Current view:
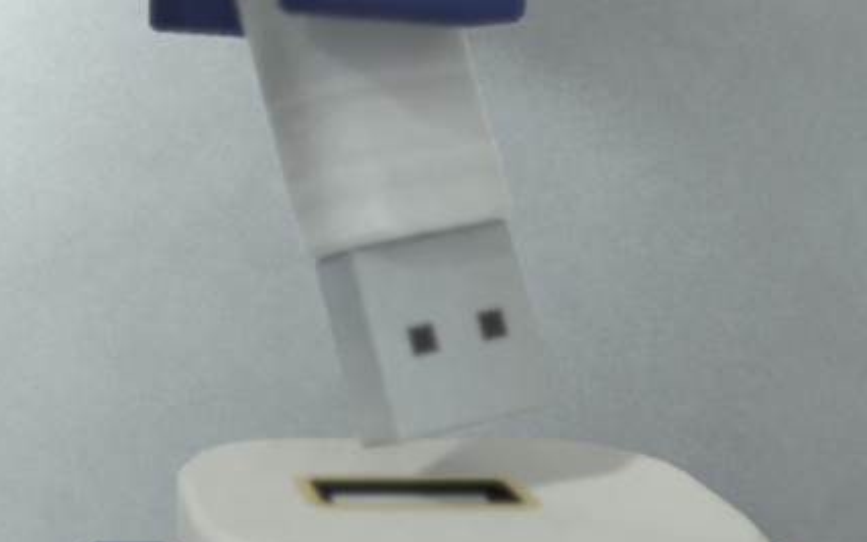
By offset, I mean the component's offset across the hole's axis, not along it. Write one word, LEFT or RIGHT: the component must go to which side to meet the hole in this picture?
LEFT

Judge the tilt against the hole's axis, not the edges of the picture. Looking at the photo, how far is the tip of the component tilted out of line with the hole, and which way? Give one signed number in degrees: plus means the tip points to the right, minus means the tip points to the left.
16.6°

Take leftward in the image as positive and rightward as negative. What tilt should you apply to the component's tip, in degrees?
16.6°

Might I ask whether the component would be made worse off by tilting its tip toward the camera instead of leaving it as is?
Yes

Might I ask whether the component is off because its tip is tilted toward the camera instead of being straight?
Yes
